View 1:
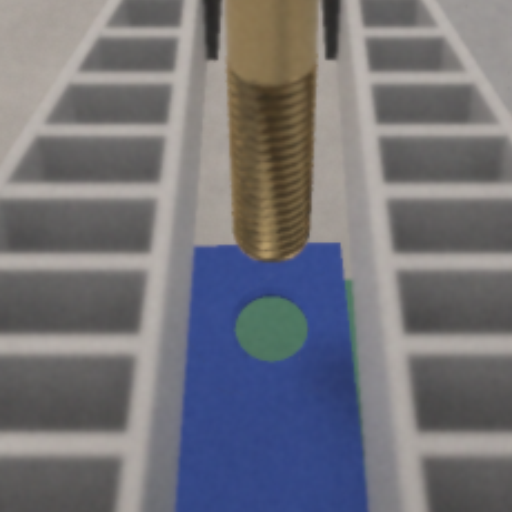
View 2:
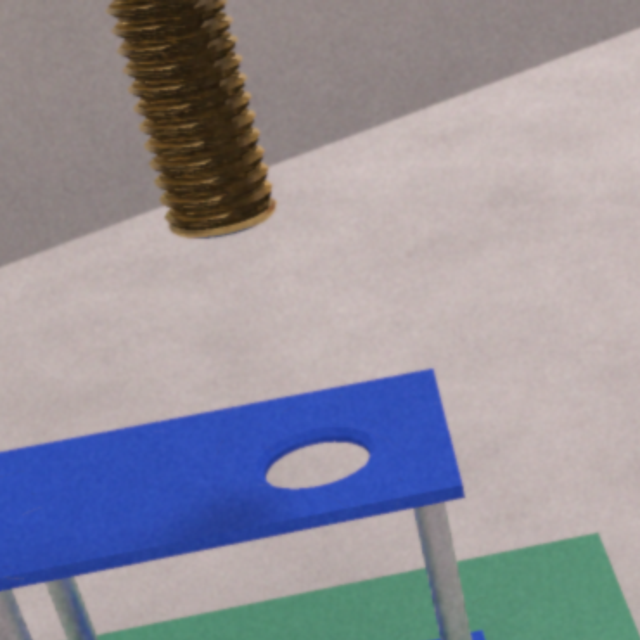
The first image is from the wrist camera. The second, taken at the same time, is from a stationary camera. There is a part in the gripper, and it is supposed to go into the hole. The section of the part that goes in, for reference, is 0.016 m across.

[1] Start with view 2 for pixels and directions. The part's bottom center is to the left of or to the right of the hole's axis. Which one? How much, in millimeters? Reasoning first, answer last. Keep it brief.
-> Bottom at (223, 219), hole at (315, 456)
Gap along the axis ≈ 40.2 mm
Pushed straight in, it lands at (287, 461)
Its miss has a component of 28.5 px to the left
Scale that way ≈ 6.39 px/mm
Offset = 28.5 / 6.39 = 4.5 mm
Answer: 4.5 mm left
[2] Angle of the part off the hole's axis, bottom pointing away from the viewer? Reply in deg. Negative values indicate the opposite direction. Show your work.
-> If it were straight, the part would be seen about 73° from end-on
It's seen about 73° from end-on
Its back end leans 73 - 73 = 0°
Answer: 0
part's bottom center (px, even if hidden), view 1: (271, 231)
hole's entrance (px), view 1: (271, 323)
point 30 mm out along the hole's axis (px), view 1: (271, 243)
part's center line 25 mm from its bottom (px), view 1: (271, 147)
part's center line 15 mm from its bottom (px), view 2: (196, 115)
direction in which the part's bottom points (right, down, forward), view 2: [0.13, 0.84, 0.52]
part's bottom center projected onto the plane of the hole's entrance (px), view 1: (271, 342)
